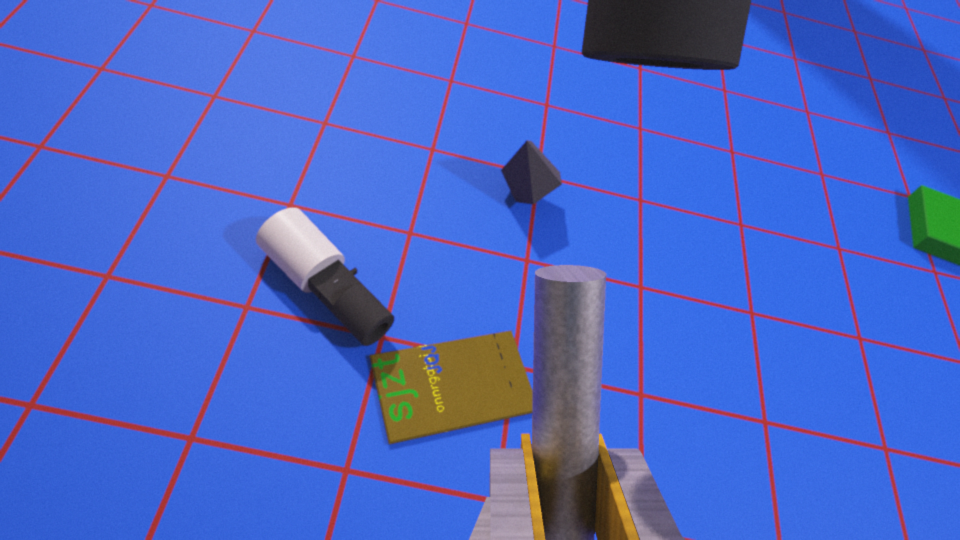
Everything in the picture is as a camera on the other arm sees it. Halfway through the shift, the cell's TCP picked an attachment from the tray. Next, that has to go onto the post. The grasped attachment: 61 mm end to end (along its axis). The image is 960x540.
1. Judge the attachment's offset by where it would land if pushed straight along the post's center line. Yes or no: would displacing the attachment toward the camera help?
No
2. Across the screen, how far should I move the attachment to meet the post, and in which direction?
8.4 mm to the left
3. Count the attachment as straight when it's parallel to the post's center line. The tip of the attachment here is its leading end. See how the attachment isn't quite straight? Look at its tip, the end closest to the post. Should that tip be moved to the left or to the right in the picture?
Right
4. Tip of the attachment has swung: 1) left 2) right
1
